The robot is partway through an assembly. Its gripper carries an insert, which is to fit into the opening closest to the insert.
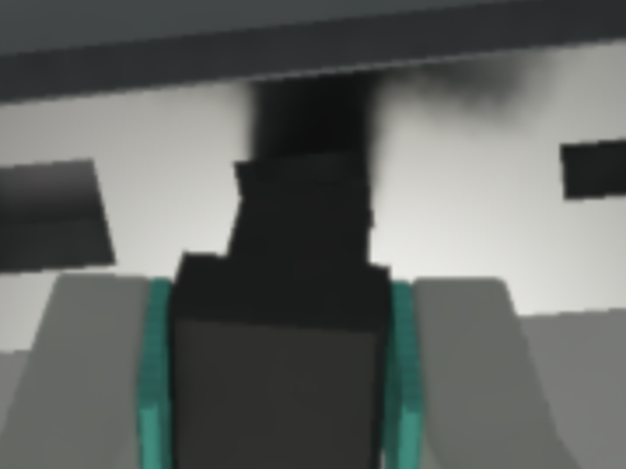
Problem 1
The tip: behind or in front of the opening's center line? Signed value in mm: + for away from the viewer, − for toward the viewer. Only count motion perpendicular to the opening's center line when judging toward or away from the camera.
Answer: 2.8
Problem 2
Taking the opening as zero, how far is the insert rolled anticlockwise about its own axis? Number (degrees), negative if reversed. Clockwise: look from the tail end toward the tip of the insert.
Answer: -9.4
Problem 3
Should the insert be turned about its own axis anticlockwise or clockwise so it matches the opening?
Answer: anticlockwise
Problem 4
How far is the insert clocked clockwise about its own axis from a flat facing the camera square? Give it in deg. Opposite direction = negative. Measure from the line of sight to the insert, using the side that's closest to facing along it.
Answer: -8.1
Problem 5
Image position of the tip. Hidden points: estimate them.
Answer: (308, 218)
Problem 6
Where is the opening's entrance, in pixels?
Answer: (304, 195)
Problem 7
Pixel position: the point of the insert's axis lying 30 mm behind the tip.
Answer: (282, 359)
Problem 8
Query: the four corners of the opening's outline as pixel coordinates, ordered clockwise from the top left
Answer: (232, 161), (364, 149), (376, 229), (246, 240)
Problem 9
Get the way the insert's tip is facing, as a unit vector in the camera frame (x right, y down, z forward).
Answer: [0.12, -0.46, 0.88]
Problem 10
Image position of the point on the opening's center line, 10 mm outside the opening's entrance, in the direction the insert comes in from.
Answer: (296, 237)
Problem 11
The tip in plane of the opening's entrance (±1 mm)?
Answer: yes
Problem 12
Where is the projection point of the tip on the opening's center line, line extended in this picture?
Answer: (304, 196)
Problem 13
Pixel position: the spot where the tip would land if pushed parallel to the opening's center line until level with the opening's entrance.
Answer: (308, 217)
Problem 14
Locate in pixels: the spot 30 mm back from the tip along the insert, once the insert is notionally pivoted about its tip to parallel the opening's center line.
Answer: (282, 360)
